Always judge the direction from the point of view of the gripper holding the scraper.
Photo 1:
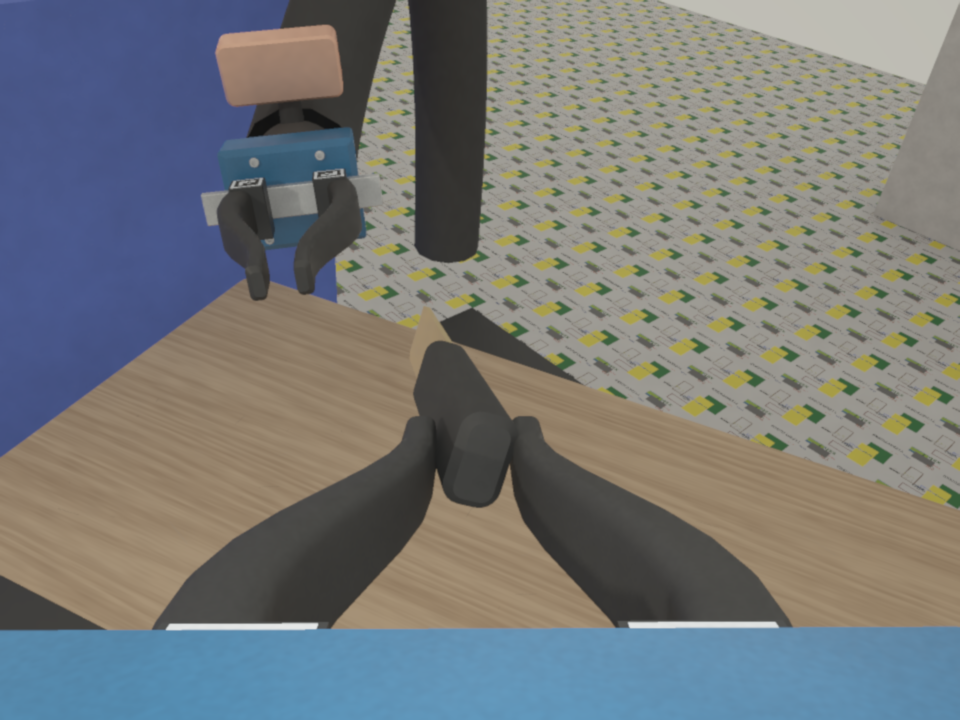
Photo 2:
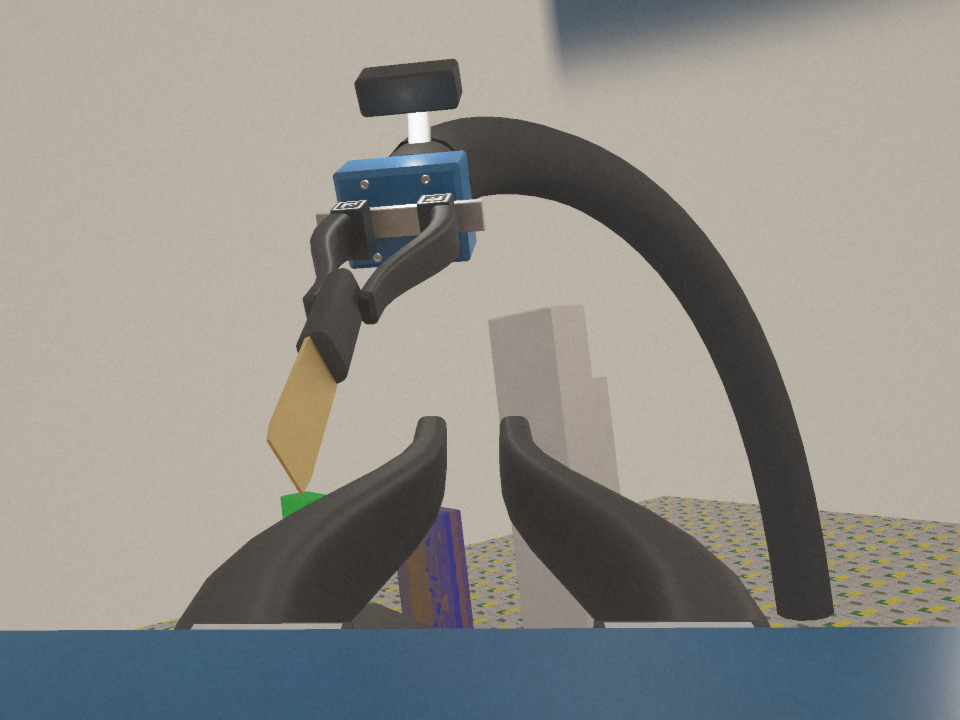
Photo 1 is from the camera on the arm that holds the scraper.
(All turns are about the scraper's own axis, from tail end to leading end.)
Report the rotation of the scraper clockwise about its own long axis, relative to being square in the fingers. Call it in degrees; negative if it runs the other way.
17

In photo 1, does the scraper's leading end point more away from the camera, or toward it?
away

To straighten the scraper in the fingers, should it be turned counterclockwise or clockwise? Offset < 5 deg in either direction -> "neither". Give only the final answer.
counterclockwise
